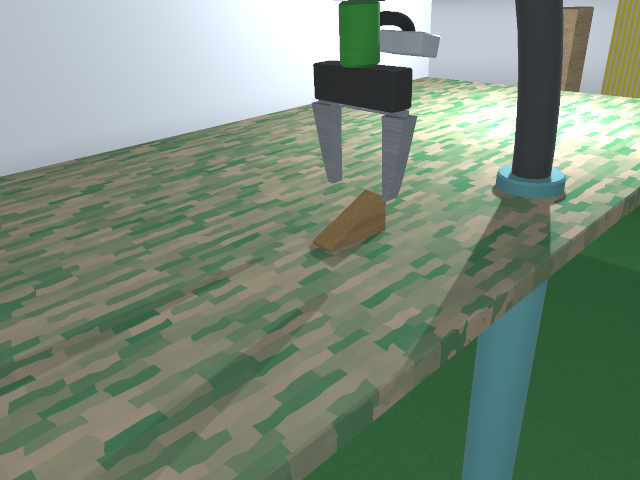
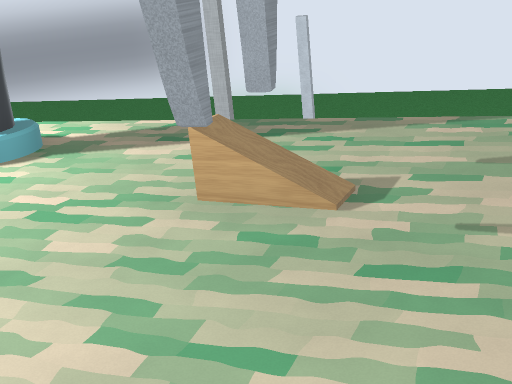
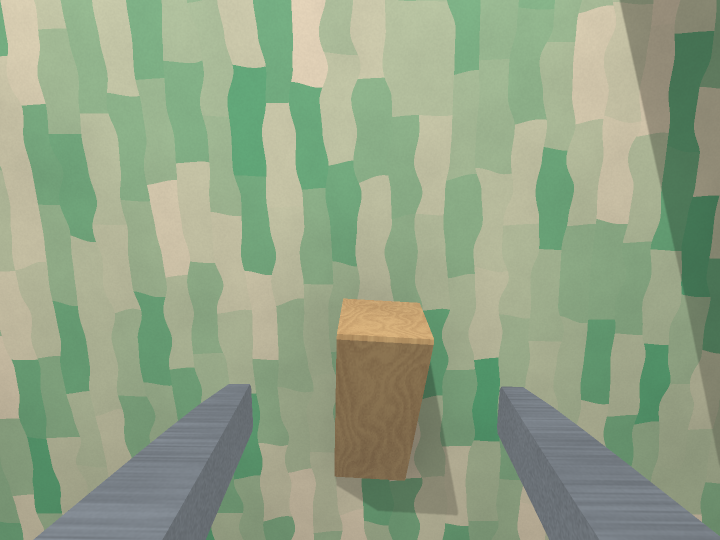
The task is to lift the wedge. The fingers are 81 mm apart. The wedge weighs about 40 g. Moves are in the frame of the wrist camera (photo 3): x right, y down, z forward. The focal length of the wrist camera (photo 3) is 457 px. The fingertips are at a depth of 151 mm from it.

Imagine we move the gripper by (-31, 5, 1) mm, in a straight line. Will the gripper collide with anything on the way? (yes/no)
no
